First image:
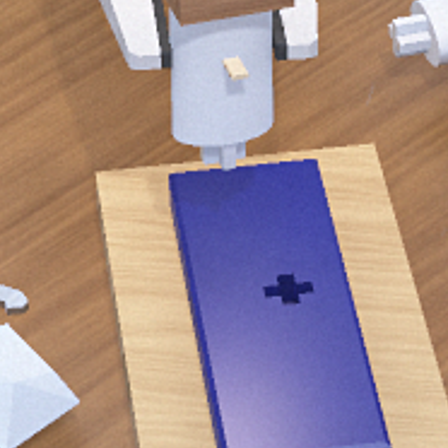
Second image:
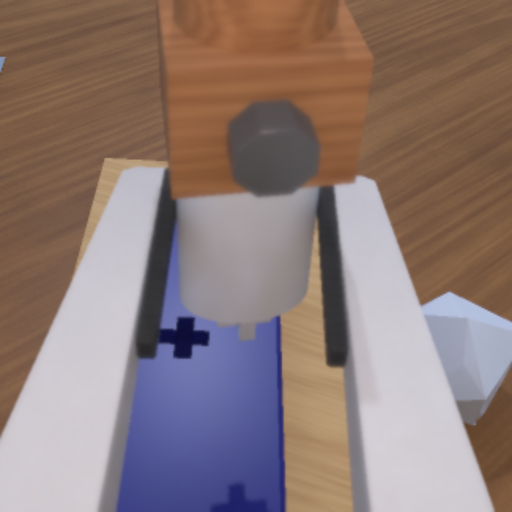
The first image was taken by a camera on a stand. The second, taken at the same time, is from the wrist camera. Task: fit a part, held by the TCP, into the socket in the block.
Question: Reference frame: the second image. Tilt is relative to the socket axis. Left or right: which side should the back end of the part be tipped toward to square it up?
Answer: Right

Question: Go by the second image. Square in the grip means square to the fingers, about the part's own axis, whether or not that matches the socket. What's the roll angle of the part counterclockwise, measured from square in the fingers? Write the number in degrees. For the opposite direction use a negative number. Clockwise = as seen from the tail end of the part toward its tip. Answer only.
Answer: 11

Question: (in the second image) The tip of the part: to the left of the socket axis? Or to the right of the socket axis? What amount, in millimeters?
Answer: 10.9 mm right

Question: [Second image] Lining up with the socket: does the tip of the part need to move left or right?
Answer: left

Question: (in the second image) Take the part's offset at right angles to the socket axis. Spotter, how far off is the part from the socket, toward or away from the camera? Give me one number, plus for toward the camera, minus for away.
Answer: +15.1 mm

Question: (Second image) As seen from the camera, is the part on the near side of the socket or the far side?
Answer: near

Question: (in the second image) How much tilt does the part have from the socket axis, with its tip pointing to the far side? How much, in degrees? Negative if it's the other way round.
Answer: 2

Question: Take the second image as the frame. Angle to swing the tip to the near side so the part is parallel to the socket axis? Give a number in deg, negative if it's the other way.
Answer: 2

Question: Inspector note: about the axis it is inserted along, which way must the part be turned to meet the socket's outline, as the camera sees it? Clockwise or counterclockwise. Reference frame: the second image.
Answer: clockwise

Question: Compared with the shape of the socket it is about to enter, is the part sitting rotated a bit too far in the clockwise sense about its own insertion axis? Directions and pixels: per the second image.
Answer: No
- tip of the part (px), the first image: [223, 158]
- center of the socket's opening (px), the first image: [288, 289]
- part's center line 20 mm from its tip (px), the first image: [222, 77]
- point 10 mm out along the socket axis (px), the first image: [287, 251]
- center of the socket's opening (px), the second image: [184, 337]
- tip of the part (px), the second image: [242, 318]
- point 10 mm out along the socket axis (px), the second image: [184, 304]
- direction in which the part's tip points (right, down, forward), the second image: [-0.03, 0.81, 0.58]
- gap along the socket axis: 24.9 mm
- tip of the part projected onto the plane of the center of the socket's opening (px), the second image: [235, 405]
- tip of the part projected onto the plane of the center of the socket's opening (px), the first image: [227, 252]

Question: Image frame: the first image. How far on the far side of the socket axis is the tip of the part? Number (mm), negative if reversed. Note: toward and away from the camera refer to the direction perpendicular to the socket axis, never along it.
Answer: 13.6

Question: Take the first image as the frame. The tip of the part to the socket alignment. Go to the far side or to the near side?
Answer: near side

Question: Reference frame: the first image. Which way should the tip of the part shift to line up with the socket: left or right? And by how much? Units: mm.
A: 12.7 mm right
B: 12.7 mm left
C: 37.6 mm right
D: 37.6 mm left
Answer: A

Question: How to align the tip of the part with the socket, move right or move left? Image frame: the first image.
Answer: right
